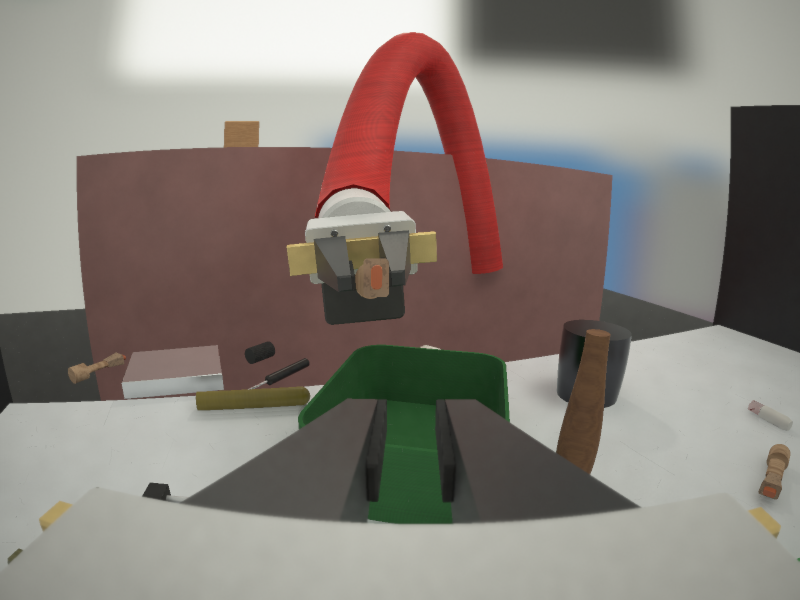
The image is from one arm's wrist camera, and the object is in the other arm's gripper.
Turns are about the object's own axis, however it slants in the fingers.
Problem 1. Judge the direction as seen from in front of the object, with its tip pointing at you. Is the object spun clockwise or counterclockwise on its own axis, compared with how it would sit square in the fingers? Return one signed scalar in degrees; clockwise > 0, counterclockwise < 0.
6
